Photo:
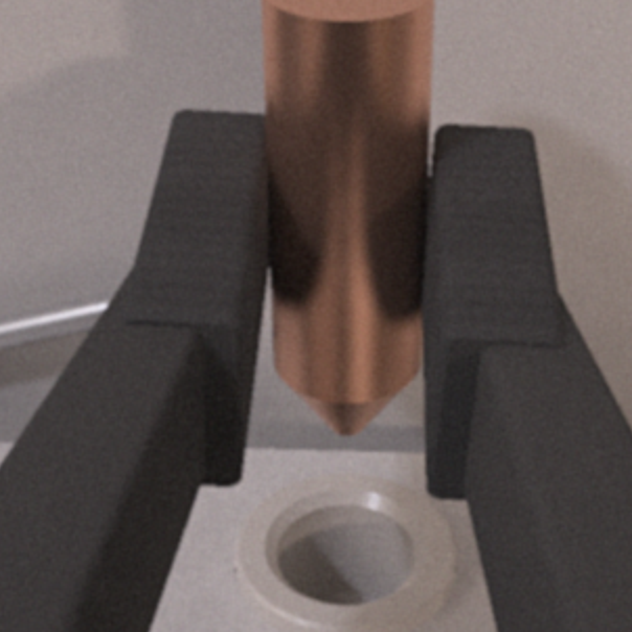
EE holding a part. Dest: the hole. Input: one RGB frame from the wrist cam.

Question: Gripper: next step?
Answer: It's lined up and straight, so guide it straight in.
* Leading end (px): (347, 425)
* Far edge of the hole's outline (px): (346, 496)
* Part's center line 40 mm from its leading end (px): (347, 52)
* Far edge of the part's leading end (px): (347, 415)
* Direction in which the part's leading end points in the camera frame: [0.00, 0.85, 0.52]

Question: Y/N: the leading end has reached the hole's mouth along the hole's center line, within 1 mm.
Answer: No
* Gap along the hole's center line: 16 mm
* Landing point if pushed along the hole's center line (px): (346, 544)
